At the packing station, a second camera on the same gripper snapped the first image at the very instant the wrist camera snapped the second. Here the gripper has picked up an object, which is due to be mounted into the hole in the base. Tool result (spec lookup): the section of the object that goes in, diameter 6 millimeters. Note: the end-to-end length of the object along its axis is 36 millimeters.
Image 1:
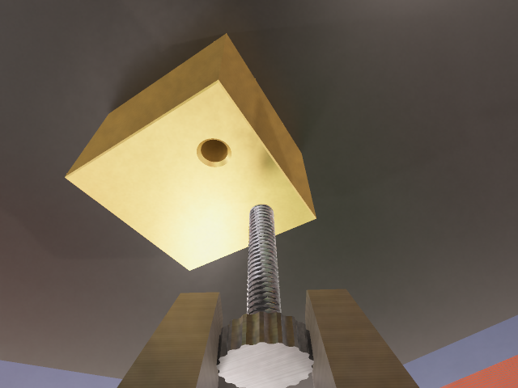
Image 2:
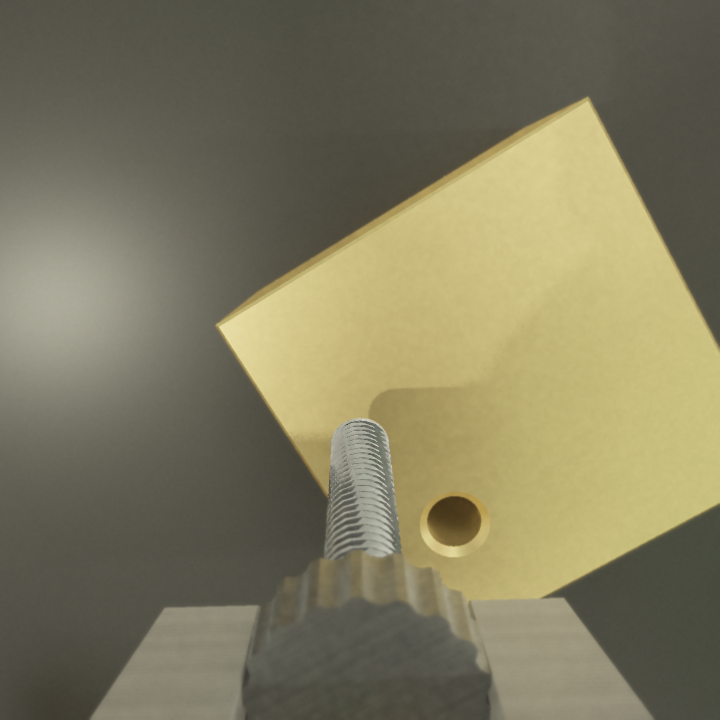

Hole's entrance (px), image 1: (214, 153)
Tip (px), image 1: (261, 212)
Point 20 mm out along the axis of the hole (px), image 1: (205, 215)
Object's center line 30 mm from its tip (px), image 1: (264, 330)
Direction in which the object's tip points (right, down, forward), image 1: [-0.02, -0.58, 0.82]
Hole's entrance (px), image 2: (455, 524)
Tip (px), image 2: (360, 443)
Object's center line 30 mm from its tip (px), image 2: (364, 637)
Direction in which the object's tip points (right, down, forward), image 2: [-0.01, -0.31, 0.95]
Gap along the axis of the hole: 7.7 mm
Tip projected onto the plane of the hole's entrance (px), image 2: (360, 421)
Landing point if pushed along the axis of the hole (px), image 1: (260, 191)
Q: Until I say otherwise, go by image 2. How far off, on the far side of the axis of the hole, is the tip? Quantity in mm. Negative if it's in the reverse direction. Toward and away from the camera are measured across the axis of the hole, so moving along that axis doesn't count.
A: -13.7
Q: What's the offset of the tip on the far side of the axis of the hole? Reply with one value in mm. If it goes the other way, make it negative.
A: -13.7
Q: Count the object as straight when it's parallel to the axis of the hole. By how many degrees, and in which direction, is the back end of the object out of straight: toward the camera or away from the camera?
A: 6.3°, away from the camera
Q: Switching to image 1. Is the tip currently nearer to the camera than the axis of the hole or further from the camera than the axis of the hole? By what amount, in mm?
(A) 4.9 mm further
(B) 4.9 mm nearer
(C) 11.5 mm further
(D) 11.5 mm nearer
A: C
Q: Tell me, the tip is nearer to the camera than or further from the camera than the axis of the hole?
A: Further
